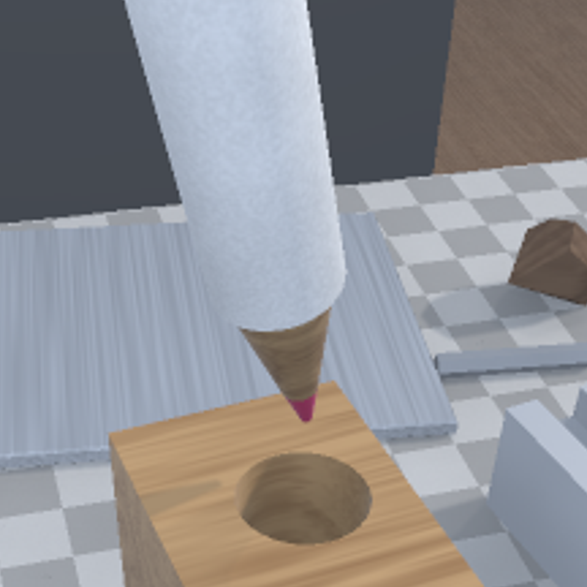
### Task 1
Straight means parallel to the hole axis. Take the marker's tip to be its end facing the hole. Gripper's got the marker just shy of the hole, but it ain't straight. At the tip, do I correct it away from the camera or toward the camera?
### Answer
Toward
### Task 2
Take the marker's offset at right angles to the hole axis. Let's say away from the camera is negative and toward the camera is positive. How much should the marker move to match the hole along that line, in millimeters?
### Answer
+8.9 mm
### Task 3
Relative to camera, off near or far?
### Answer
Far
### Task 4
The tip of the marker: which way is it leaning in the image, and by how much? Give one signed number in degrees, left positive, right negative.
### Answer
-10.1°
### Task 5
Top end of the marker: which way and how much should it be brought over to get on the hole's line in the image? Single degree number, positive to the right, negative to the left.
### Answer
10.1°
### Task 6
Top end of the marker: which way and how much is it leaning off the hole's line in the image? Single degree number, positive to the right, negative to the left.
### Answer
-10.1°
